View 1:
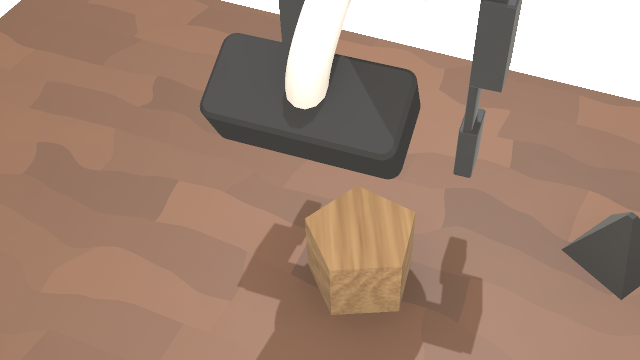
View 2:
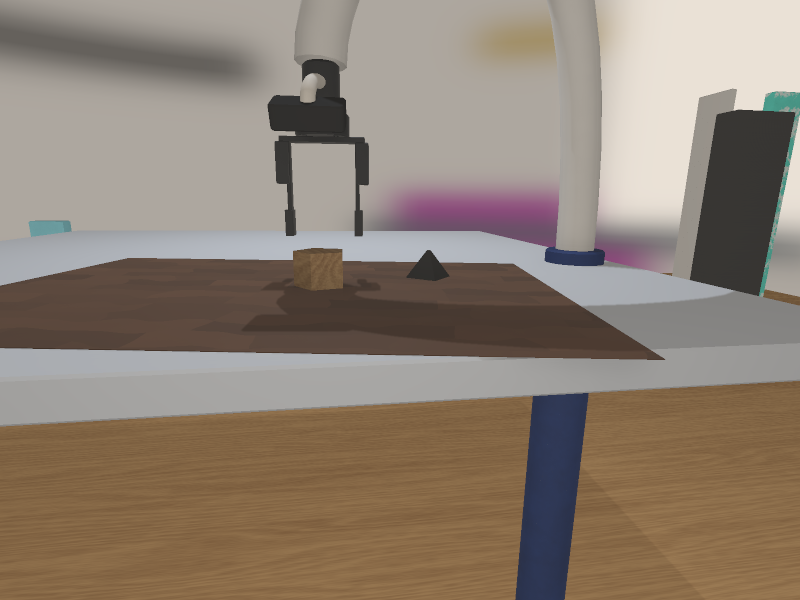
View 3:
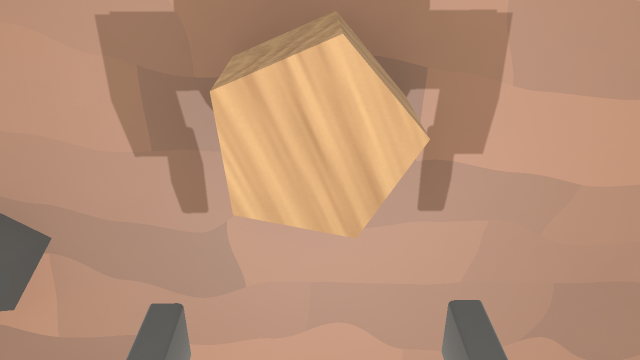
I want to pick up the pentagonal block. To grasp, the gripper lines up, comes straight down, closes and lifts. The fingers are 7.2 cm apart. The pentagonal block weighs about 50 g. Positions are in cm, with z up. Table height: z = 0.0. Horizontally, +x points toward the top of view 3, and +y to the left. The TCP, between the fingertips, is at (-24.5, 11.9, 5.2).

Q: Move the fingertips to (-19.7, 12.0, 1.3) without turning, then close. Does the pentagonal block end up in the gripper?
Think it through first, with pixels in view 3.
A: Open fingertips: (192, 120) and (425, 118)
Their height above the table: 1.3 cm
Way in: clear.
The fingers overlap it by 2.7 cm from their tips.
Width at the pads: 5.4 cm
Once gripped, the pads press on it head-on.
Weight: about 50 g
Center of mass: (314, 123), 0.2 cm horizontally from the middle of where it's gripped
The pads can hold that.
Answer: Yes.

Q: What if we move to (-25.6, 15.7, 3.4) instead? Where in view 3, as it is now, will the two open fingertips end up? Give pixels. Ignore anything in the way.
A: (85, 317) and (309, 315)
